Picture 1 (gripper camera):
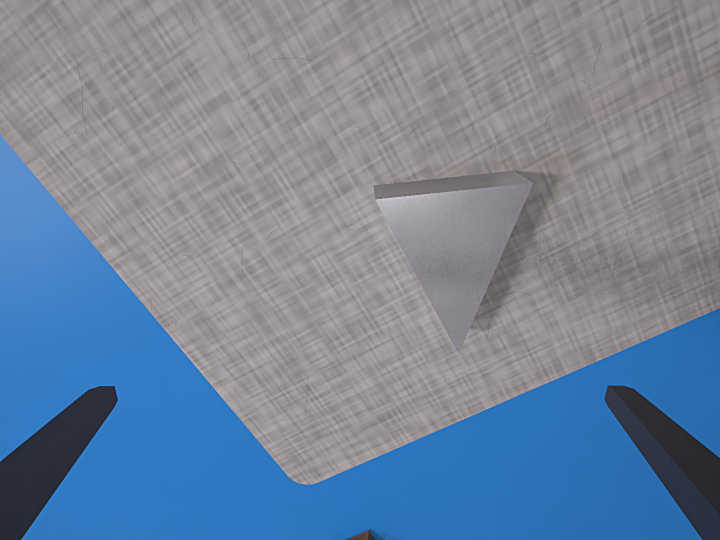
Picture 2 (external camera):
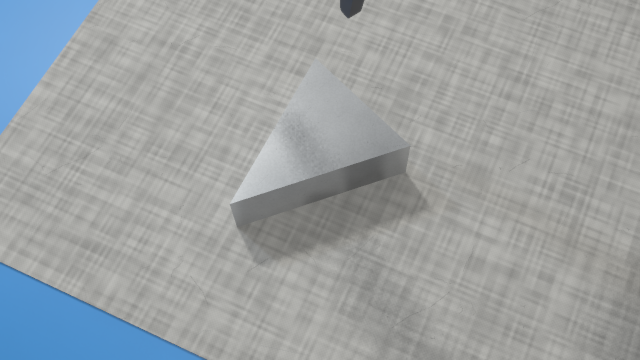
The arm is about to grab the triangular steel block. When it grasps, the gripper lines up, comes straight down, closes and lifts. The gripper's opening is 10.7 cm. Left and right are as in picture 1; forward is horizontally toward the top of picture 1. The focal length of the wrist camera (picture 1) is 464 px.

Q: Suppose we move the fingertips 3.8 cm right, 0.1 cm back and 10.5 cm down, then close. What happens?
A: It's held firmly, and lifts cleanly.

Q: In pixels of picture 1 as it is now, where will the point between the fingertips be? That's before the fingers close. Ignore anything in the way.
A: (449, 239)

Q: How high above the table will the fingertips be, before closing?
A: 1.8 cm

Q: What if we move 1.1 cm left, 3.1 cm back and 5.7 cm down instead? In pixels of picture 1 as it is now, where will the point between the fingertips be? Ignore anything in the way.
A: (329, 363)

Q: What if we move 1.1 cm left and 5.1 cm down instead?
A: (327, 292)

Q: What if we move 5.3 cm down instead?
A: (360, 290)

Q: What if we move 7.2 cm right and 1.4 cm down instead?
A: (654, 357)

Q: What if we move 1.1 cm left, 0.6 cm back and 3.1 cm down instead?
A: (322, 340)

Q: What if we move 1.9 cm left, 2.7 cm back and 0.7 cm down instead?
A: (287, 461)

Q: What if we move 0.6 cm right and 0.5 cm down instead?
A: (386, 378)

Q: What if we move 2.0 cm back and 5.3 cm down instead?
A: (360, 342)
